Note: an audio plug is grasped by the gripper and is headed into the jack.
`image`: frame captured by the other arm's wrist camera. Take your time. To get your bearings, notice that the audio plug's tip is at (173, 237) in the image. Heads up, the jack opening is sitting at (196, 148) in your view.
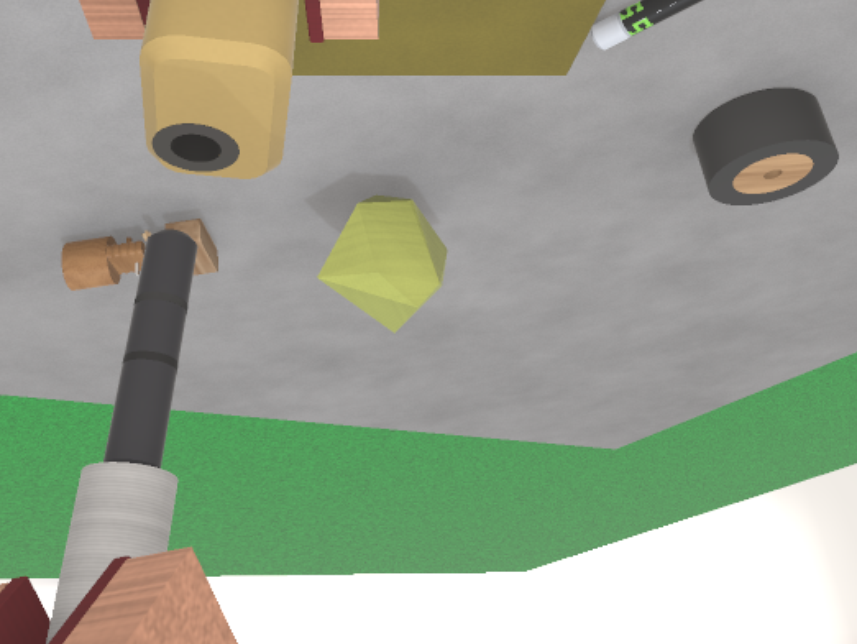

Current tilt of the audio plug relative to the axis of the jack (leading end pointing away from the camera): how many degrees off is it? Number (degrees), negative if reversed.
-1
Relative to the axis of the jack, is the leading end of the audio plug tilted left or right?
right
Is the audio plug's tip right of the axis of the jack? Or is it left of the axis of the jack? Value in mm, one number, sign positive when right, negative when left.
-1.2
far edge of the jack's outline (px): (194, 161)
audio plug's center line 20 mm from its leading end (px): (145, 389)
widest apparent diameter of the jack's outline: 51 px
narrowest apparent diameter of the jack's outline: 27 px
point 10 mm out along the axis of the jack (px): (186, 213)
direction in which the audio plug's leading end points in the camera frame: [0.04, -0.85, 0.53]
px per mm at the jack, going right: 7.7
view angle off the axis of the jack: 57°
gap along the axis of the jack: 13.7 mm
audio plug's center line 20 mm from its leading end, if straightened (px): (150, 388)
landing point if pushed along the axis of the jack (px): (187, 147)
